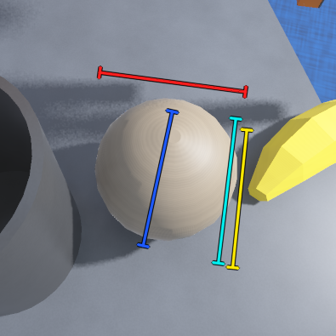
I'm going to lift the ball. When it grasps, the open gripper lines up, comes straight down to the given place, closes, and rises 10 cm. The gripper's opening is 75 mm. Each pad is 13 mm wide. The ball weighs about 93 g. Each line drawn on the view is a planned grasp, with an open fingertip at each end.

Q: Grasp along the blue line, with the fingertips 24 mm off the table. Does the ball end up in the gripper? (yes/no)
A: yes
